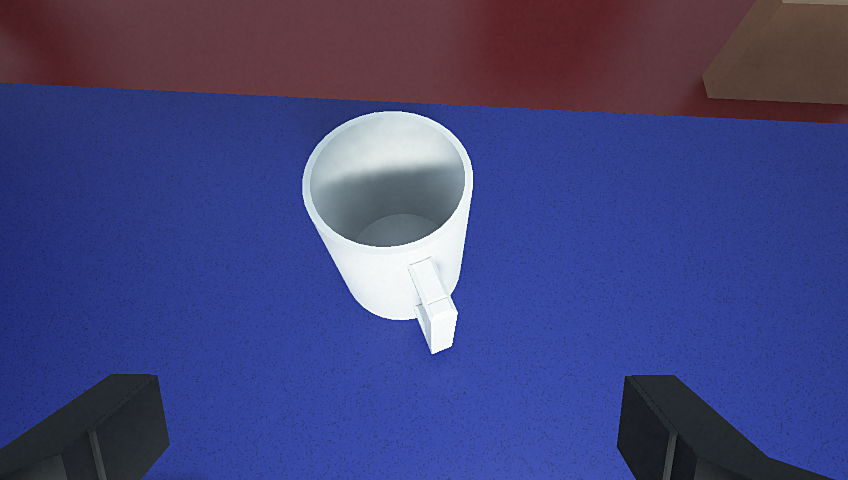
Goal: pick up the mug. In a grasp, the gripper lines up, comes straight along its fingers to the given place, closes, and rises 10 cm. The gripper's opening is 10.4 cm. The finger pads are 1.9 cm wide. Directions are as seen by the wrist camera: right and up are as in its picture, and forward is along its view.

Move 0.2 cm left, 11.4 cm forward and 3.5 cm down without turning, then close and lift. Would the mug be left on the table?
Yes
